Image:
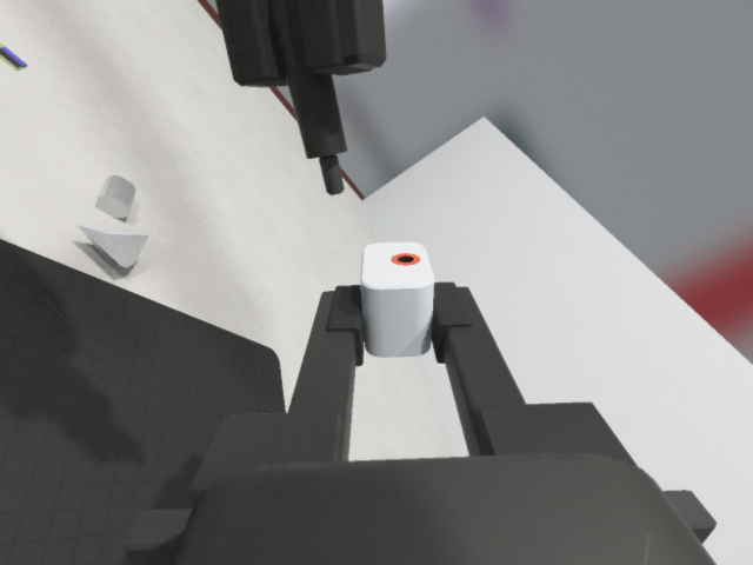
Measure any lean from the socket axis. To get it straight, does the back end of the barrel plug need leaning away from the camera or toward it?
Toward the camera

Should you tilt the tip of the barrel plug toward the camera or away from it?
away

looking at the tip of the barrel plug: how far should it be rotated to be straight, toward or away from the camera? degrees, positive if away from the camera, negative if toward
+4°

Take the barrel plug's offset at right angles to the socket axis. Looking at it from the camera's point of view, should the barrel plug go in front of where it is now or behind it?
behind

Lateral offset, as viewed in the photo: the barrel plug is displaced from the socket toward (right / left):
Left

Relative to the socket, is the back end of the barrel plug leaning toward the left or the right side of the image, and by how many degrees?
Toward the left side, 8 degrees
